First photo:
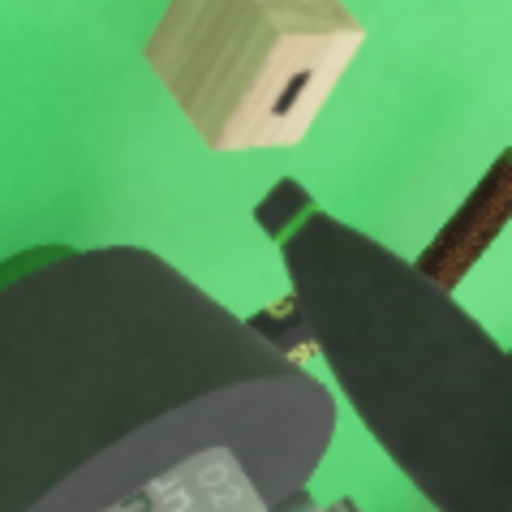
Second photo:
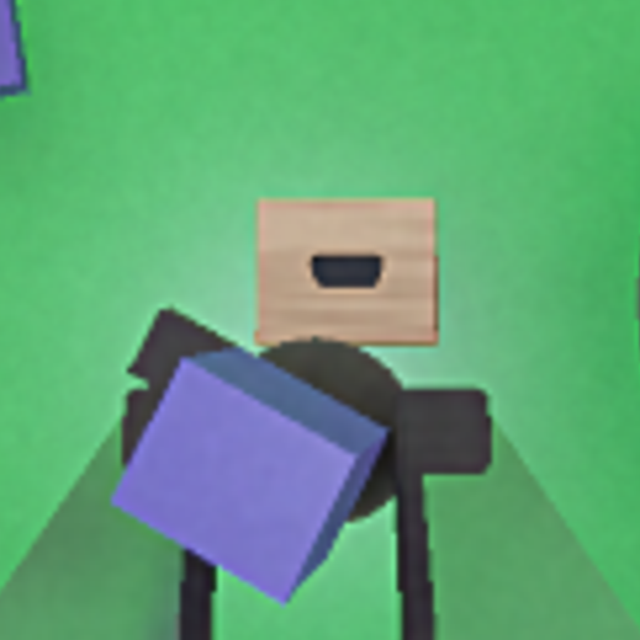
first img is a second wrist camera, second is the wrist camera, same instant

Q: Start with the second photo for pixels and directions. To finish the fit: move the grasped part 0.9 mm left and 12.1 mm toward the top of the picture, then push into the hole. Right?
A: Not yet. Tilt the grasped part's tail end 7° right and 2° toward the top of the picture, pivoting on its leading end. Roll it 28° counterclockwise, as seen from its tail end. Then make that move, and guide it straight in.

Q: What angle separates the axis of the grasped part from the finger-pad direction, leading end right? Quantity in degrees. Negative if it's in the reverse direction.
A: +7

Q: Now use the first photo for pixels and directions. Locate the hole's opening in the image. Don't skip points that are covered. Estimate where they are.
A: [290, 93]

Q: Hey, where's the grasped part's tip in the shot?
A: [271, 196]

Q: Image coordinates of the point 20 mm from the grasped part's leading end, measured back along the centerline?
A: [379, 323]

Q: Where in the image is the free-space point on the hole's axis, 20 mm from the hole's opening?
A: [385, 218]

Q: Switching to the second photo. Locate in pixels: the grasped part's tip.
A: [360, 406]

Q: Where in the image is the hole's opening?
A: [346, 271]

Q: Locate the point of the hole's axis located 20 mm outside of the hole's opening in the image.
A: [350, 261]

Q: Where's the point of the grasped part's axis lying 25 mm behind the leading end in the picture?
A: [330, 424]

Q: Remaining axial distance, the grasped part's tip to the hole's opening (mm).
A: 14.0 mm

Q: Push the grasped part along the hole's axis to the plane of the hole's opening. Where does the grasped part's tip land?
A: [357, 404]

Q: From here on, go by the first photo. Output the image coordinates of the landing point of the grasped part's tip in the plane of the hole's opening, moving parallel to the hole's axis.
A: [205, 104]
